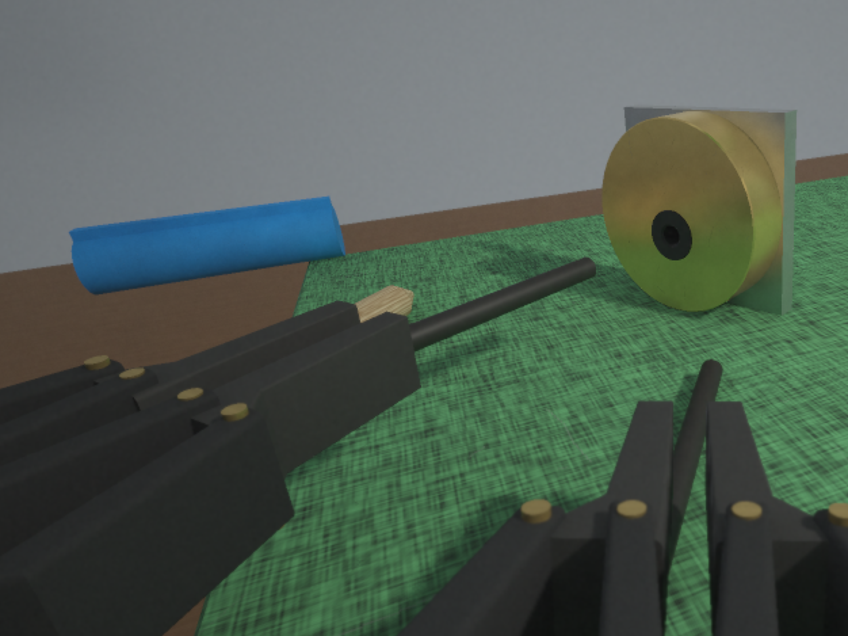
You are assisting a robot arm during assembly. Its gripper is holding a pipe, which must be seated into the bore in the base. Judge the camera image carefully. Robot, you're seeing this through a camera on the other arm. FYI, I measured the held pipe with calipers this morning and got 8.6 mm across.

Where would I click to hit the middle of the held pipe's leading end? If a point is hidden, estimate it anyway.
[588, 267]
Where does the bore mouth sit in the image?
[670, 236]
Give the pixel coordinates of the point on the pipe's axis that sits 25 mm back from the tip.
[539, 287]
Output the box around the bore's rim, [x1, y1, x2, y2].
[662, 226, 678, 245]
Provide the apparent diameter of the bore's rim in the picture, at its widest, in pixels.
20
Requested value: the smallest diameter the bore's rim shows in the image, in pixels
15
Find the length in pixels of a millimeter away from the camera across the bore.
1.6
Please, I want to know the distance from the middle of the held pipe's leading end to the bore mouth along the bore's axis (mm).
56.3
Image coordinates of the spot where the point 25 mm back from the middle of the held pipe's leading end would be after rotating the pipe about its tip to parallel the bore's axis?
[539, 287]
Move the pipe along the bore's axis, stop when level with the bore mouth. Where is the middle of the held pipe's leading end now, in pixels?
[678, 231]
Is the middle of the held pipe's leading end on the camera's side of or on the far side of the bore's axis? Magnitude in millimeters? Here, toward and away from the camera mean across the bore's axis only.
5.7 mm to the camera's side
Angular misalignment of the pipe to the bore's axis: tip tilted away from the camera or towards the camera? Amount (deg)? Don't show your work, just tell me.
0°
